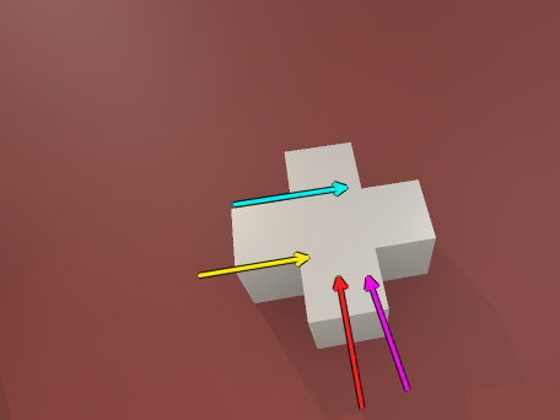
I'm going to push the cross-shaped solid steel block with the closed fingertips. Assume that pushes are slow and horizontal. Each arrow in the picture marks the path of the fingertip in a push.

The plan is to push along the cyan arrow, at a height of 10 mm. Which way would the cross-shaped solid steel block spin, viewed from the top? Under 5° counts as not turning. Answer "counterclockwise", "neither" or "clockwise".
clockwise
